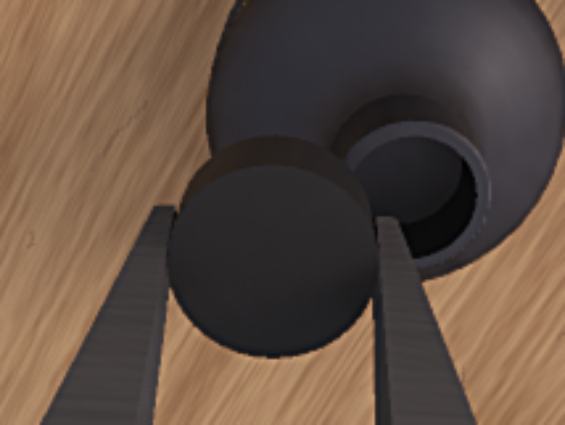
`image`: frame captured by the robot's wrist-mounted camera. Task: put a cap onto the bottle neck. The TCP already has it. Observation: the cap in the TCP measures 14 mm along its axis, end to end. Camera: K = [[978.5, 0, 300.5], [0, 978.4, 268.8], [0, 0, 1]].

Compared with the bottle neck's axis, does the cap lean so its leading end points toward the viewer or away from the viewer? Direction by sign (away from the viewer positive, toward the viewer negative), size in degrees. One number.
1

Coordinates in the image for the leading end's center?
(274, 228)

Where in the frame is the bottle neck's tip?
(411, 199)

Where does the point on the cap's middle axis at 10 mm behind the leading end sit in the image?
(273, 255)

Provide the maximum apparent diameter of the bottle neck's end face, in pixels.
155 px

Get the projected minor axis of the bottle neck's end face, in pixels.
141 px

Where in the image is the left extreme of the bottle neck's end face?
(334, 210)

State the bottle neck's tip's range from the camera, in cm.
15.7 cm

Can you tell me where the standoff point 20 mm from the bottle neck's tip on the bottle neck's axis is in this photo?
(427, 251)

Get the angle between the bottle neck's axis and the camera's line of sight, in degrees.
23°

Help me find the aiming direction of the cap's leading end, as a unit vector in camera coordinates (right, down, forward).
[0.00, -0.41, 0.91]

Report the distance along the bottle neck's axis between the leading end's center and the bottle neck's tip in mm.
8 mm

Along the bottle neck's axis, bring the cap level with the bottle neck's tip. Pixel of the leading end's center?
(275, 208)
